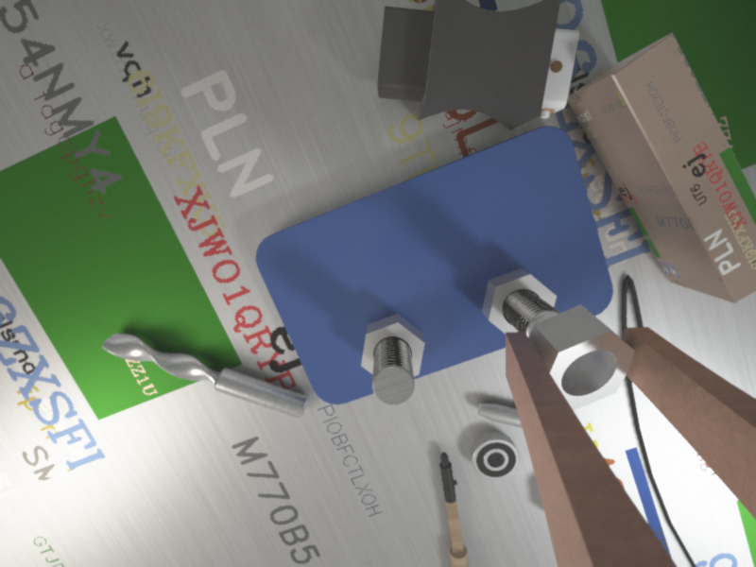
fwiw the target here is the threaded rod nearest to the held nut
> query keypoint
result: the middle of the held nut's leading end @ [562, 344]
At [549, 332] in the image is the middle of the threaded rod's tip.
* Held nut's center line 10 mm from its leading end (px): [581, 365]
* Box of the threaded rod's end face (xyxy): [528, 312, 570, 351]
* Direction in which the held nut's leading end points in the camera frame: [-0.18, -0.49, 0.85]
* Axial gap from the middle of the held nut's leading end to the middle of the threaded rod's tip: 17 mm
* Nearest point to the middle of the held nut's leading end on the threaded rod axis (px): [569, 349]
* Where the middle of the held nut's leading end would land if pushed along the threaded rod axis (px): [542, 327]
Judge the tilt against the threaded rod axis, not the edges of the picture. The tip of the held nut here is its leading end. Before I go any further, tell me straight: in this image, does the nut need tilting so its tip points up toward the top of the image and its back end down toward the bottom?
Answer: No
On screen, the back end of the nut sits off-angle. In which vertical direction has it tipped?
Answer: Down
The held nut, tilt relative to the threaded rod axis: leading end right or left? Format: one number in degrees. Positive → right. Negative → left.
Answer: -12
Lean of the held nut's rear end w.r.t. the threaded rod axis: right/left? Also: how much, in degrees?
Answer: 12° right
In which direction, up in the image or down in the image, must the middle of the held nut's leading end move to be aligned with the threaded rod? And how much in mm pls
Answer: 2 mm down
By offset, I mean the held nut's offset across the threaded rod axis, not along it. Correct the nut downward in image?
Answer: Yes
